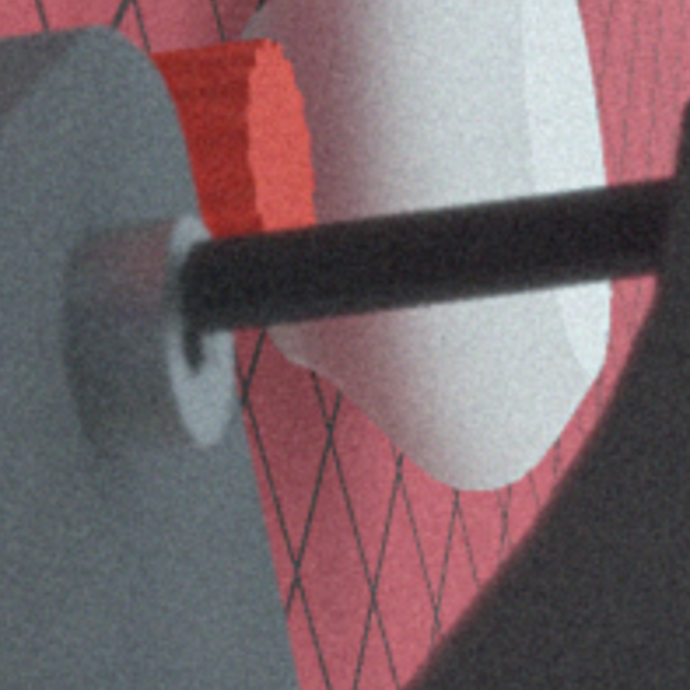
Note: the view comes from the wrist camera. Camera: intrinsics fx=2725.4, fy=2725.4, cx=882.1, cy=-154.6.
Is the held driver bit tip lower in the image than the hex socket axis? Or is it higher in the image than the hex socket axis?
higher
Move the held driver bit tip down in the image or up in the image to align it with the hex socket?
down
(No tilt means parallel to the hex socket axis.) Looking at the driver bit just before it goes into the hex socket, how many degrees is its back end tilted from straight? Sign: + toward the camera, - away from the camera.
+3.6°
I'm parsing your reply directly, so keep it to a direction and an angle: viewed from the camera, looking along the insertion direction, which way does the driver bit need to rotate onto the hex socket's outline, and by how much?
clockwise 10.6°
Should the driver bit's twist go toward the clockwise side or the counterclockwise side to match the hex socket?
clockwise
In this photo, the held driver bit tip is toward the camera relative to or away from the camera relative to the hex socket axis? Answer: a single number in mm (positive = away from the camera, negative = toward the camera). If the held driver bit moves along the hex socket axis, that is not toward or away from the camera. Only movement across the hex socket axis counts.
-1
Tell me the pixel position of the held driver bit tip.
[193, 288]
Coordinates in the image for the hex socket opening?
[199, 329]
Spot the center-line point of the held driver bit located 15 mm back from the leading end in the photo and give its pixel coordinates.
[496, 248]
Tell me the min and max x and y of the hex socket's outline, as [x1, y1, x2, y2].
[183, 277, 214, 381]
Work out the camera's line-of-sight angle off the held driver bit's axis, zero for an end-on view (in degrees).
69.9 degrees
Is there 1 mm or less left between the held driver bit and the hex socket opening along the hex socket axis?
yes
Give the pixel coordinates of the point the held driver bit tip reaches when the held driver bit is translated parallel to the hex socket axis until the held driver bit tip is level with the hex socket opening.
[188, 289]
